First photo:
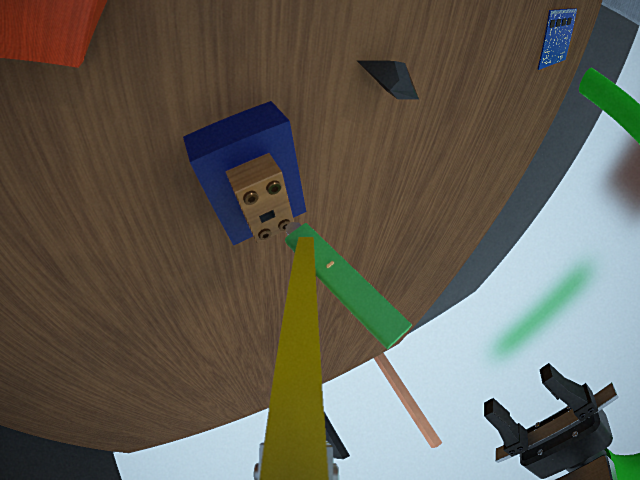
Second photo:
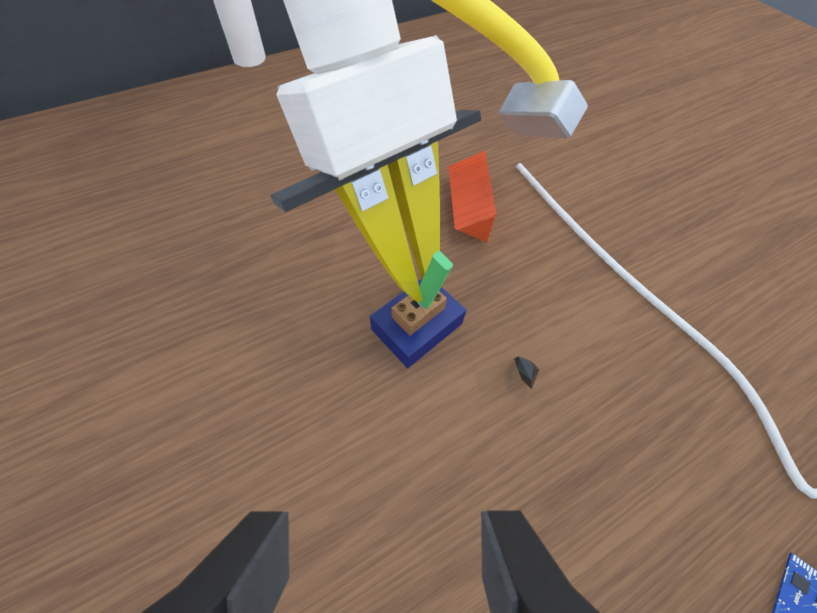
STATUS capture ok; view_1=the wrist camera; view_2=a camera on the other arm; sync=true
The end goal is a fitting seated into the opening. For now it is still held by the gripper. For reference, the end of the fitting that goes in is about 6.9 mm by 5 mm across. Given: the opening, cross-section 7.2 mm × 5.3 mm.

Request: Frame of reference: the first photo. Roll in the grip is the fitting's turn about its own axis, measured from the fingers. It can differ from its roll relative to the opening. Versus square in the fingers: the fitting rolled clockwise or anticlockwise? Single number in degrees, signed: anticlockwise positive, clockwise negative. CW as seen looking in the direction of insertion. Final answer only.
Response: +8
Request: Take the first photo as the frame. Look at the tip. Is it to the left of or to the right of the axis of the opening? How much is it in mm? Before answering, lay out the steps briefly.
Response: Tip at (289, 225), opening at (267, 216)
Gap along the axis ≈ 9.2 mm
Pushed straight in, it lands at (281, 212)
Its miss has a component of 14.0 px to the right
Scale that way ≈ 2.17 px/mm
Offset = 14.0 / 2.17 = 6.5 mm
Final answer: Right, 6.5 mm
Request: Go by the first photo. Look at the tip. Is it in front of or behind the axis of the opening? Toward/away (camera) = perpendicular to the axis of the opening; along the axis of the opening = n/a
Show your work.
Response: The first photo: tip at (289, 225), opening at (267, 216)
The second photo: tip at (421, 304), opening at (415, 303)
Let g be the gap along the axis, d the offset away from the first photo's camera, and s the offset to the right in the first photo
s ≈ 6.4 mm
In the first photo it looks 8.2 mm out along the axis: 0.75 g + 0.66 d - 0.02 s = 8.2
In the second photo it looks 0.0 mm out along the axis: 0.52 g - 0.69 d - 0.5 s = 0.0
Solving: g = 9.1 mm, d = 2.2 mm
Final answer: Behind
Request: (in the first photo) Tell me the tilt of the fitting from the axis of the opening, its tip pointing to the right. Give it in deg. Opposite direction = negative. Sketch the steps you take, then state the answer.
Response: Tip at (289, 225)
50 mm back along its center line: (367, 305)
If it were straight, that would be at (345, 319)
The difference has a component of 26.6 px to the right
At about 2.71 px/mm, that's 26.6 / 2.71 = 9.8 mm
Its tail end leans asin(9.8 / 50) = 11° that way, so its tip points to the left
Final answer: -11
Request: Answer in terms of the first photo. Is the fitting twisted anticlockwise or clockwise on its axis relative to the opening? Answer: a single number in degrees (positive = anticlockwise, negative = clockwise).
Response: +3
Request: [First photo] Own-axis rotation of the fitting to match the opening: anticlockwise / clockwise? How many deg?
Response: Clockwise, 3°
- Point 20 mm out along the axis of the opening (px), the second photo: (417, 289)
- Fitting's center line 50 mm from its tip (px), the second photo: (436, 273)
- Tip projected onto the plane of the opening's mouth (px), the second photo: (420, 310)
